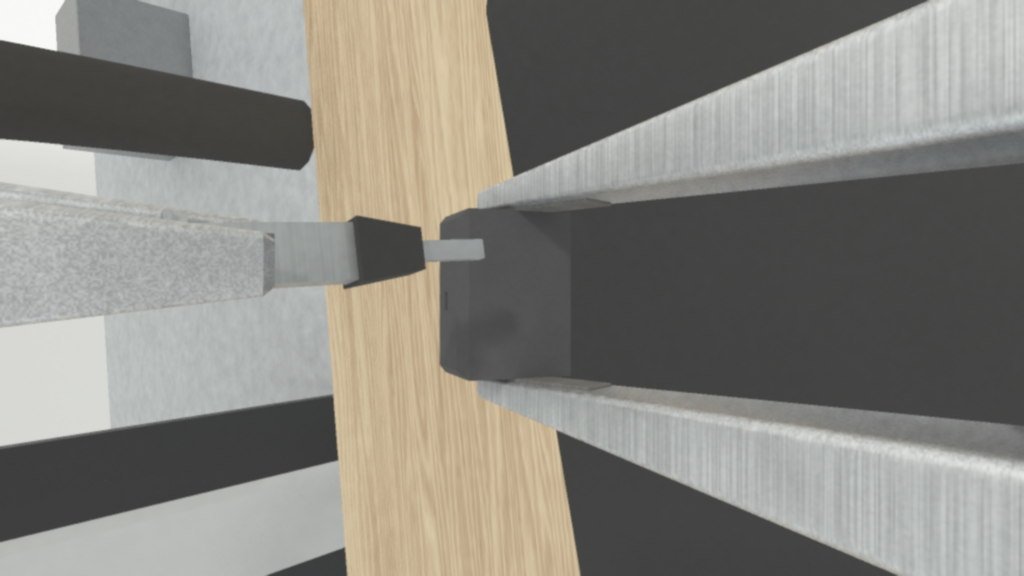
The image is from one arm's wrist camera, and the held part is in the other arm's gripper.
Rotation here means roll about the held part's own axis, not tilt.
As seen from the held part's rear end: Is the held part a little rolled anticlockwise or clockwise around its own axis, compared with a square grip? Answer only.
Anticlockwise
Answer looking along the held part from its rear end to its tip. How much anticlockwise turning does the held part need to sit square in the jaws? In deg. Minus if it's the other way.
-18
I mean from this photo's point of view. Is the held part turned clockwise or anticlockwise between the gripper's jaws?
Anticlockwise
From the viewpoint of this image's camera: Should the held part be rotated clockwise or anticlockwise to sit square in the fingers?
Clockwise
